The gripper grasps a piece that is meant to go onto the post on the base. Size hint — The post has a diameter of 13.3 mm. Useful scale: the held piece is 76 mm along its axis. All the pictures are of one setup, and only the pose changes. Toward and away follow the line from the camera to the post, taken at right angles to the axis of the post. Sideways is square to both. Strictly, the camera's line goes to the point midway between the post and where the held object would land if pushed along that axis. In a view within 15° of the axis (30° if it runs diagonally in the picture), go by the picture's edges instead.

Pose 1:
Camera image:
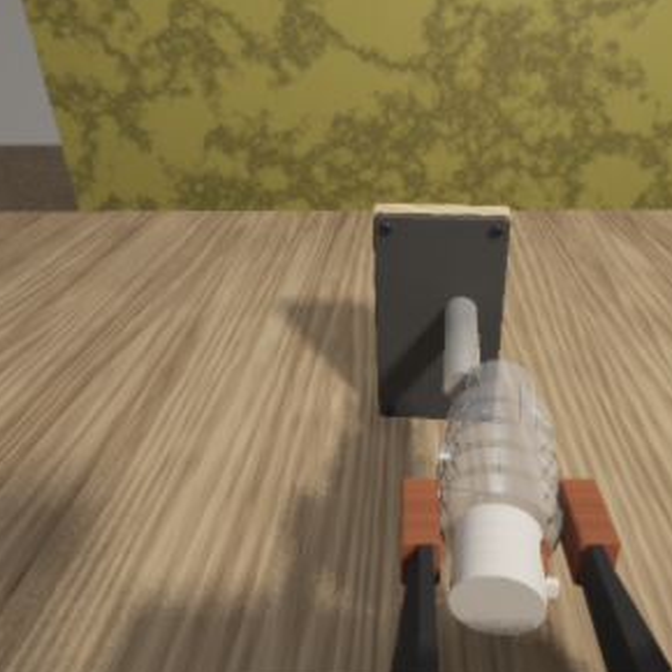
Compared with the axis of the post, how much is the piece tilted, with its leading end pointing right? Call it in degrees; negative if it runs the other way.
4.9
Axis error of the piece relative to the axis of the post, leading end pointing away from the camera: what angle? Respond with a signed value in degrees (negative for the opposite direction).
-1.7
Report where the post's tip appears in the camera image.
[462, 388]
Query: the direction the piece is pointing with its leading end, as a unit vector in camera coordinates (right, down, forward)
[0.15, -0.47, 0.87]

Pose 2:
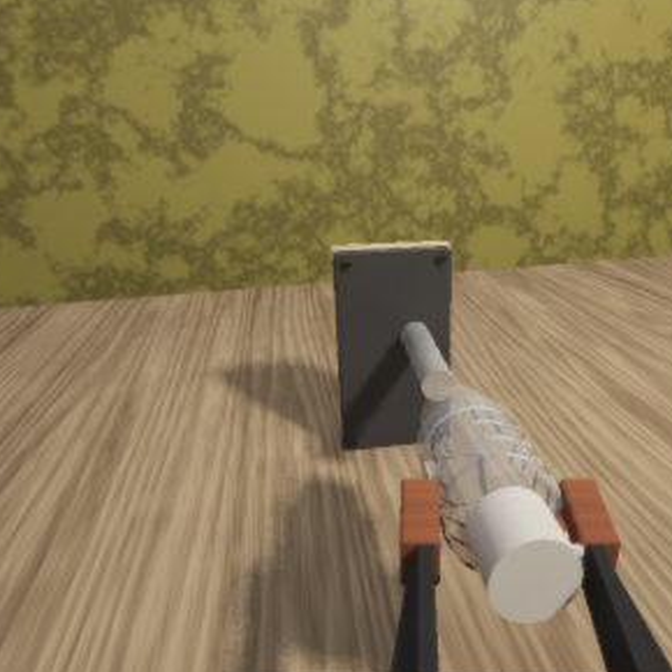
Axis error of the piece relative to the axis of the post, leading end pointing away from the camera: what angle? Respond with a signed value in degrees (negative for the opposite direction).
2.1
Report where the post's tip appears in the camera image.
[438, 385]
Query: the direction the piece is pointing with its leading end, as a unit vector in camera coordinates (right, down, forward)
[-0.16, -0.23, 0.96]

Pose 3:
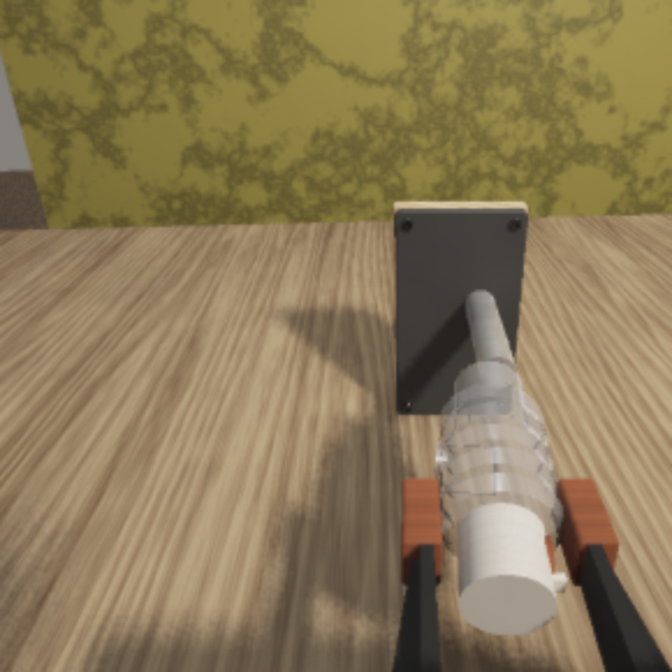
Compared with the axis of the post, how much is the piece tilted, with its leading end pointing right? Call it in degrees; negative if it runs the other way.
4.8
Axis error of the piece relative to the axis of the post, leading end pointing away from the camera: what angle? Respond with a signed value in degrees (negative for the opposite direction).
-2.1
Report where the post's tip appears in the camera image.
[498, 373]
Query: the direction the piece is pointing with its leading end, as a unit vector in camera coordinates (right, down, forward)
[0.07, -0.45, 0.89]

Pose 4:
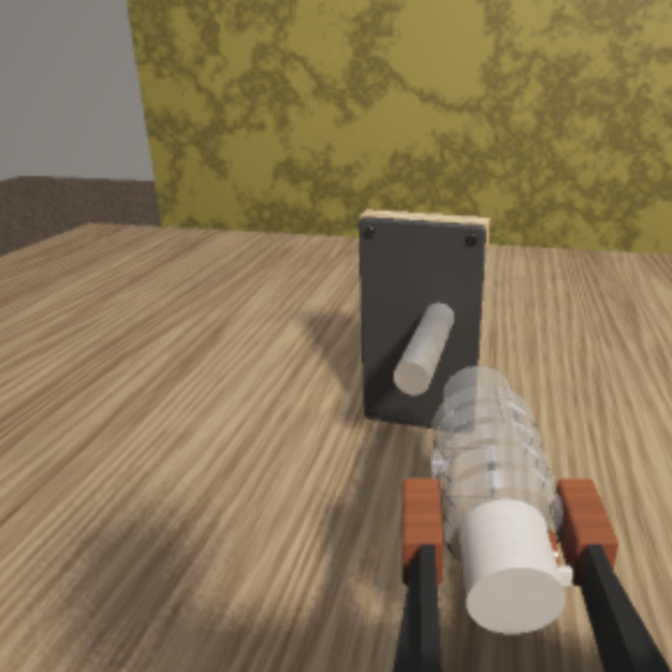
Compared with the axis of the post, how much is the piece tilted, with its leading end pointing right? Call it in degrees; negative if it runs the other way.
-14.0
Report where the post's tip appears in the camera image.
[411, 378]
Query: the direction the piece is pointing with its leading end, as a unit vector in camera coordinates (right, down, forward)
[0.00, -0.41, 0.91]

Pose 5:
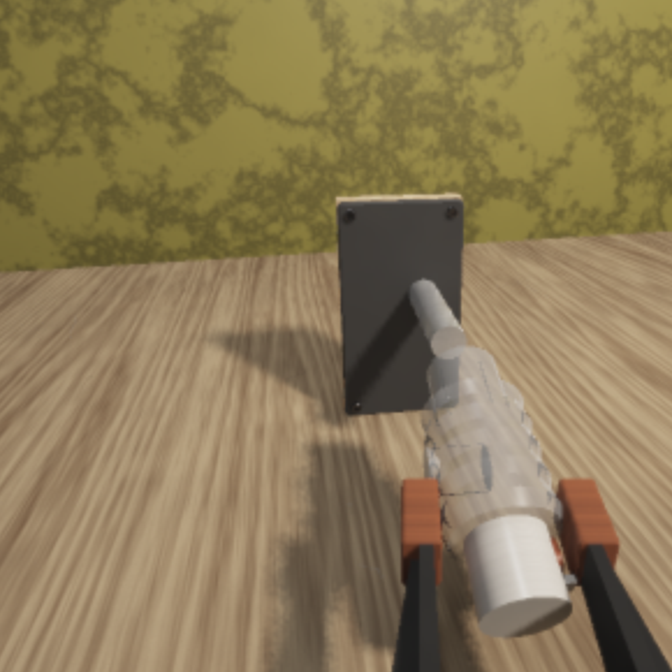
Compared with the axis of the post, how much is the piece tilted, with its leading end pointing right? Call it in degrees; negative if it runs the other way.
9.8
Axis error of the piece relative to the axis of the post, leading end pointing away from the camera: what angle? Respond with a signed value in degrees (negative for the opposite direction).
-17.1
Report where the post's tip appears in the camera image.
[449, 342]
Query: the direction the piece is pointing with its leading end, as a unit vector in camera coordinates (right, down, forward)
[-0.12, -0.60, 0.79]

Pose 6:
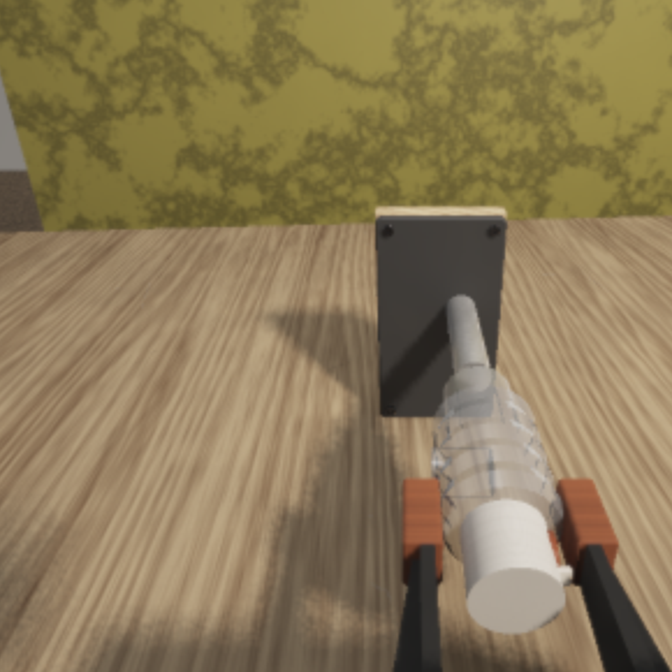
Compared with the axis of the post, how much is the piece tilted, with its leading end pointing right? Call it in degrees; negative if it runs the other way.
0.0
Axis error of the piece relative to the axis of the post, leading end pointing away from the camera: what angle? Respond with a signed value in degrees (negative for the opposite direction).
0.0
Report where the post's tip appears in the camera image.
[473, 377]
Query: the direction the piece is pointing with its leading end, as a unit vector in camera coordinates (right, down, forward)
[0.00, -0.41, 0.91]
